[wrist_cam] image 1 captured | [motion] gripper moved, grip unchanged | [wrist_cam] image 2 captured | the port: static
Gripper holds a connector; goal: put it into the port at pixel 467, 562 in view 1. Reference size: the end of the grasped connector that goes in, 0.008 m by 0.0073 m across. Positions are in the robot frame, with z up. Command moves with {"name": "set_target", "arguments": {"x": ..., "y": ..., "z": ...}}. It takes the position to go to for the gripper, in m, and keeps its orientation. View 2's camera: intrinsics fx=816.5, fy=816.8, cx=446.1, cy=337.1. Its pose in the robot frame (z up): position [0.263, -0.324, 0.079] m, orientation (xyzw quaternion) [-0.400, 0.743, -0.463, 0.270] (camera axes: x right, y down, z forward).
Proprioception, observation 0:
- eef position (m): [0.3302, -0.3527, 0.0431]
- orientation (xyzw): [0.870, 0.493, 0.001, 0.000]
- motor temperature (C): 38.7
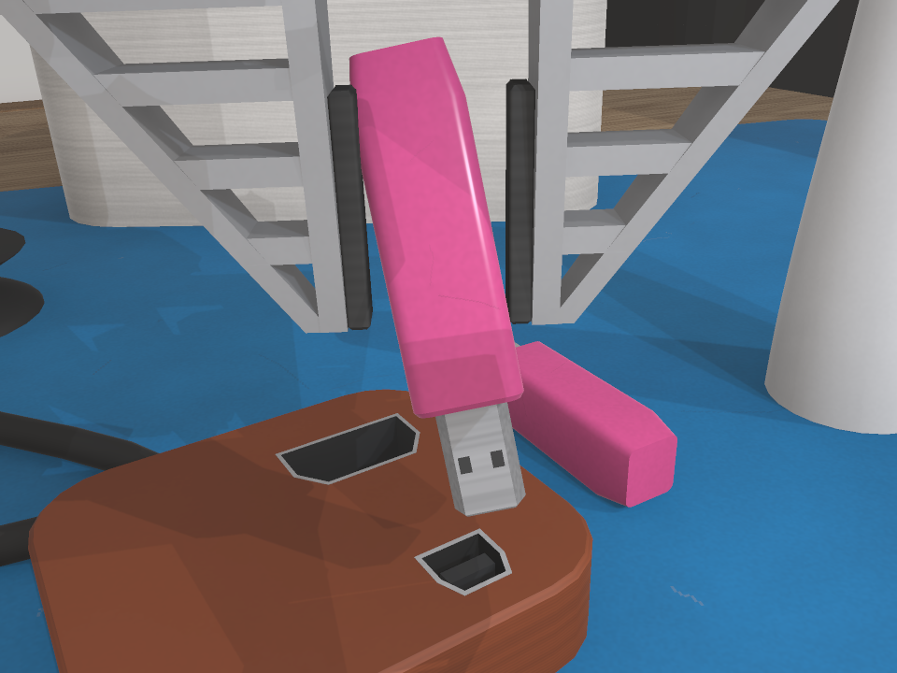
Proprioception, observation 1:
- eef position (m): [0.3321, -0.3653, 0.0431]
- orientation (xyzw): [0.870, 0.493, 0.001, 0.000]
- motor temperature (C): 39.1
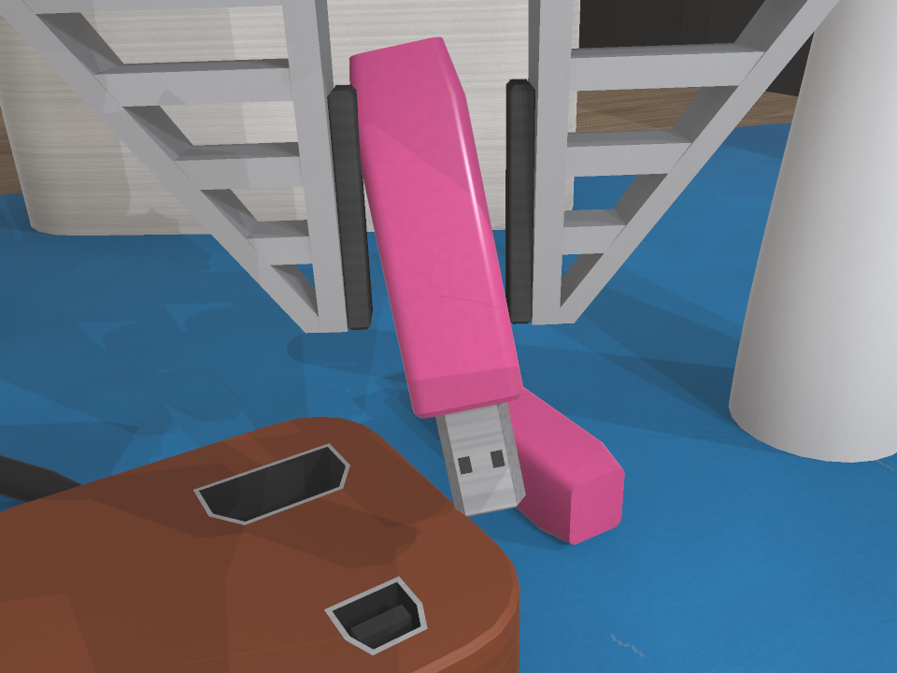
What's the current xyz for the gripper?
[0.3321, -0.3653, 0.0431]
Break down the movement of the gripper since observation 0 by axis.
[0.0019, -0.0126, 0.0000]
